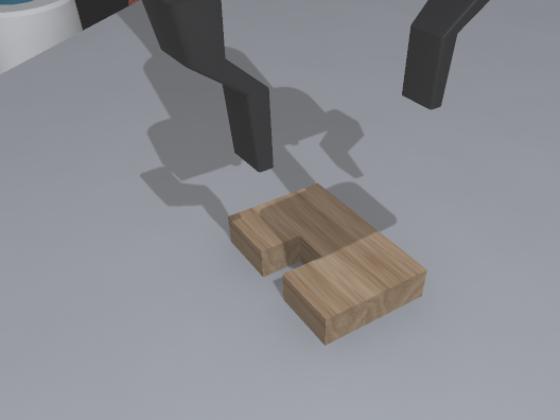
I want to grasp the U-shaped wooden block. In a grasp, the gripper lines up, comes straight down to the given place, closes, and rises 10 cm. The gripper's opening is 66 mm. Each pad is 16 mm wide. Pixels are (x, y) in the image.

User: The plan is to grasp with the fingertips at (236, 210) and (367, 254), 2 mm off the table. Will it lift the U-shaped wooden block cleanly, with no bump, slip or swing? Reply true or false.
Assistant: false
